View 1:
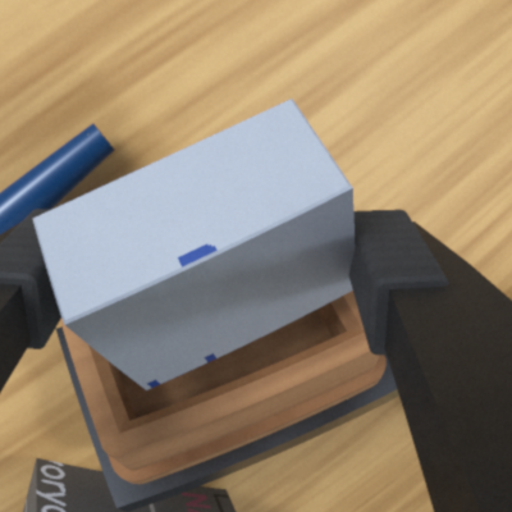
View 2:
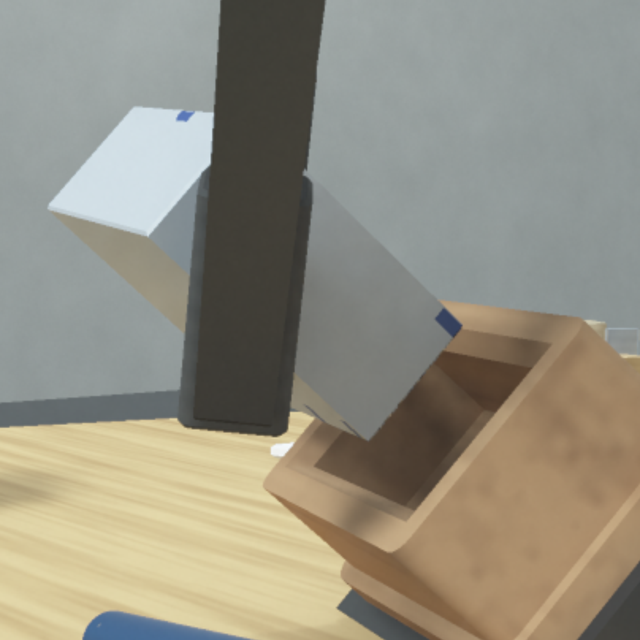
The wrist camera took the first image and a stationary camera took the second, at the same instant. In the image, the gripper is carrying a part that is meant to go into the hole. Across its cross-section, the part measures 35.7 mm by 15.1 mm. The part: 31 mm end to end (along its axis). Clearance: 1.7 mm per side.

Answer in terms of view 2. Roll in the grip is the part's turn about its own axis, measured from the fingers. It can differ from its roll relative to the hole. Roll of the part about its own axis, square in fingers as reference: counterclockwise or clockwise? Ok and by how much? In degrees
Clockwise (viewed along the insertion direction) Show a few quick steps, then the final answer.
Across its leading end, its midline runs from (301, 413) to (390, 306)
Square in the fingers, that would run from (294, 403) to (398, 314)
So it's rolled about 25° counterclockwise
Final answer: counterclockwise, 25 degrees

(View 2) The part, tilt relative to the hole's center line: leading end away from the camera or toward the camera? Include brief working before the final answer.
If it were straight, the part would be seen about 74° from end-on
It's seen about 67° from end-on
Its rear end leans 74 - 67 = 7° toward the camera, so its leading end points away from the camera
Final answer: away

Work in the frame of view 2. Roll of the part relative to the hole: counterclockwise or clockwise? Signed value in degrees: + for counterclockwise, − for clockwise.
+1

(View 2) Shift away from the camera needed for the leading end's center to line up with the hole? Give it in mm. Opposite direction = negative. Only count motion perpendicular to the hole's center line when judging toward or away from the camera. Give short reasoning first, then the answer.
View 2: leading end at (346, 359), hole at (407, 410)
View 1: leading end at (232, 301), hole at (217, 326)
Let g be the gap along the axis, d the offset away from view 2's camera, and s the offset downward in view 2
s ≈ 0.3 mm
In view 2 it looks 8.5 mm out along the axis: 0.95 g + 0.31 d = 8.5
In view 1 it looks 3.0 mm across the axis (right is positive): 1.0 d - 0.04 s = 3.0
Solving: g = 8.0 mm, d = 3.0 mm
Final answer: -3.0

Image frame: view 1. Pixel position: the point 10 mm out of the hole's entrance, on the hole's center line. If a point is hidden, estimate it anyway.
(212, 303)

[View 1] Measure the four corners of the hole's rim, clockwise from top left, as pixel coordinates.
(92, 320), (299, 240), (348, 327), (127, 418)

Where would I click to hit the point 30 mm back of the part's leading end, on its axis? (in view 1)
(186, 210)

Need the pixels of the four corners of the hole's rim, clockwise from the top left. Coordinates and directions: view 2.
(402, 333), (532, 357), (412, 503), (300, 455)

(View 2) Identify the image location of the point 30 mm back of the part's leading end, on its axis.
(149, 173)

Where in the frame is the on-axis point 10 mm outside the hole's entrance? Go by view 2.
(340, 349)

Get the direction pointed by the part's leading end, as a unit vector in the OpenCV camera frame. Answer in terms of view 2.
[0.68, 0.64, 0.36]

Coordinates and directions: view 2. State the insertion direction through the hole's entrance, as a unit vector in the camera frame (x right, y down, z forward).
[0.72, 0.66, 0.24]

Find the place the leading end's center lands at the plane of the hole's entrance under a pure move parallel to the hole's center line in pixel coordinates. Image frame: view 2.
(398, 407)

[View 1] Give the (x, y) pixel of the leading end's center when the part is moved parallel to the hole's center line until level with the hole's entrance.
(235, 320)
